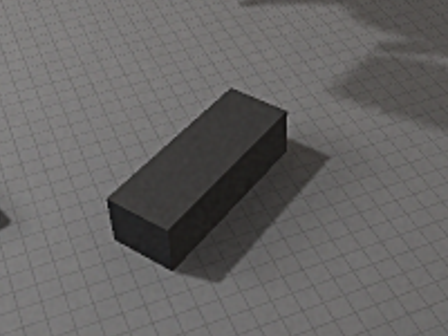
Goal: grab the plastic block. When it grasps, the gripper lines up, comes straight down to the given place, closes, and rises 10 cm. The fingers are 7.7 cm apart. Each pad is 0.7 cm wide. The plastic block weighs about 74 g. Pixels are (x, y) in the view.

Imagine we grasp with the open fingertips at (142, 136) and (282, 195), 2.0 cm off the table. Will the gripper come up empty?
No
